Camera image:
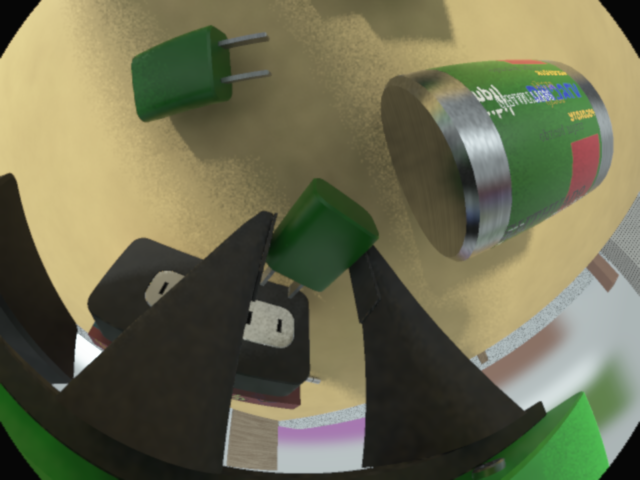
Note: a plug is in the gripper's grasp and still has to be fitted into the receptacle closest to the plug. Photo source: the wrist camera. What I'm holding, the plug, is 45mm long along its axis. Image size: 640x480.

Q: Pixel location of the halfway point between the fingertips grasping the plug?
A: [314, 238]
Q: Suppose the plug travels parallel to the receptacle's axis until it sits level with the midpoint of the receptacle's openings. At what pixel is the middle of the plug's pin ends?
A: [270, 300]
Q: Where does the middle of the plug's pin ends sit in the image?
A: [276, 286]
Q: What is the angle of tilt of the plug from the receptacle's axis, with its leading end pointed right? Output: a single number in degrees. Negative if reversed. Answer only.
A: -12
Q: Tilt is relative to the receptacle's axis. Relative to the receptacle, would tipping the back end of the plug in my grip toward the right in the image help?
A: No
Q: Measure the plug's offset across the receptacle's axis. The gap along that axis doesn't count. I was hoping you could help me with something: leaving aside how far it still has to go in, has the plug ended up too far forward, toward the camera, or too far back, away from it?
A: back
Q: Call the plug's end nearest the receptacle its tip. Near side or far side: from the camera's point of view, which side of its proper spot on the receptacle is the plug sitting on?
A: Far side
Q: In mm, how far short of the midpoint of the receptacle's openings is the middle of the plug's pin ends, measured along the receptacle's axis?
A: 9.6 mm
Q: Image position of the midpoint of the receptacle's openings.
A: [264, 321]
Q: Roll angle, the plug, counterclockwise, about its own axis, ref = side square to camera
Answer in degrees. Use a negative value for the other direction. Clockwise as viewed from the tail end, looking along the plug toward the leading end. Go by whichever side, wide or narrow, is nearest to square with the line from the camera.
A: 23
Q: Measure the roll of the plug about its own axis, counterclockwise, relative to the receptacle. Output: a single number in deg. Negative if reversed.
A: -1
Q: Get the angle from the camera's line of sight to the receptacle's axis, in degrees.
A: 35°
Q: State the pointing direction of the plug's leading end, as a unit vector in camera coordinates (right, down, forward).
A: [-0.59, 0.66, 0.45]
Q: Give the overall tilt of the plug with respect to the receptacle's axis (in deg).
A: 12°
